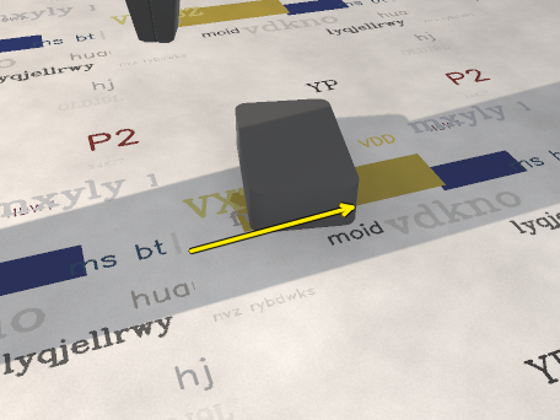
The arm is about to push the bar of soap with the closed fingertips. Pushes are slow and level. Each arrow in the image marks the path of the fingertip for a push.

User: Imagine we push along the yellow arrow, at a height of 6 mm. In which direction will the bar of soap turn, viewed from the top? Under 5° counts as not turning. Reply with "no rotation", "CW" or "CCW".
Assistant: CCW
